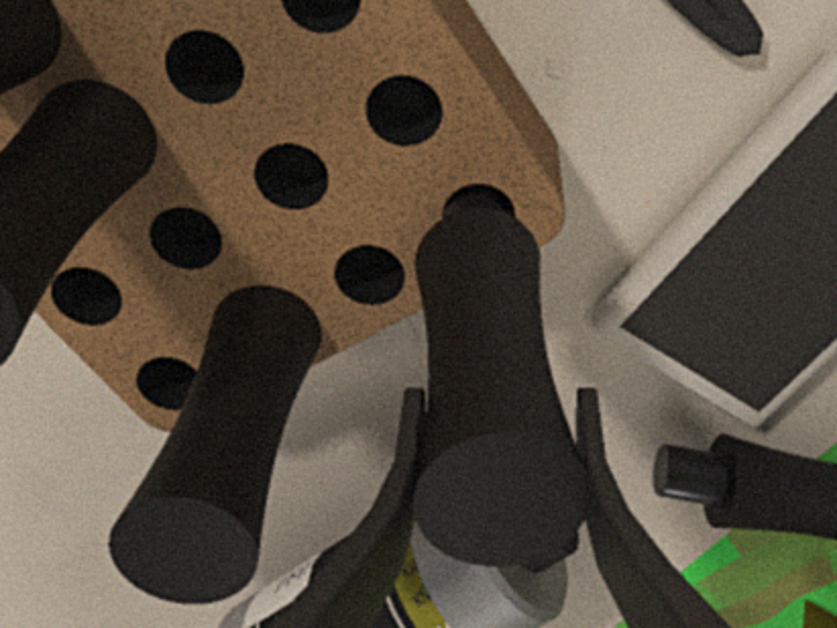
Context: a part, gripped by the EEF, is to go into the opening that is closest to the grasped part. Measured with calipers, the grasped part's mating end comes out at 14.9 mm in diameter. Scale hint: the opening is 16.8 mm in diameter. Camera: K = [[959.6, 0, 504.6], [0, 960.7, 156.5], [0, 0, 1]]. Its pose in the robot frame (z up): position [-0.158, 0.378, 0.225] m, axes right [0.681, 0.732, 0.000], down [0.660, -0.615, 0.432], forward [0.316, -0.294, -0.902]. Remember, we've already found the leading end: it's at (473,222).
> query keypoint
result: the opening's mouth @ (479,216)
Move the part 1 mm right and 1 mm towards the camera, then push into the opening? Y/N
No. Tilt the part's rear end 5 deg left, pivoting on its leading end. Then make that move, and slide it straight in.
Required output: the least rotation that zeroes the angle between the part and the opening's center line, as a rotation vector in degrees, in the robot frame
[3, -3, 0]
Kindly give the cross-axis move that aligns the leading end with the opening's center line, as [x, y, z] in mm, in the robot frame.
[0.0, 1.7, 0.0]
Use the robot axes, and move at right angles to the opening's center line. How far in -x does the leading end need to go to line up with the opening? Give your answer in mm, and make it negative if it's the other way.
0
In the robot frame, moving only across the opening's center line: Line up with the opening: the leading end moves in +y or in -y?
+y
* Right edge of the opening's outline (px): (515,218)
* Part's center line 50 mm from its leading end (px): (487,358)
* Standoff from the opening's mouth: 1 mm
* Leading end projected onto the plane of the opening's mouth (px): (473,220)
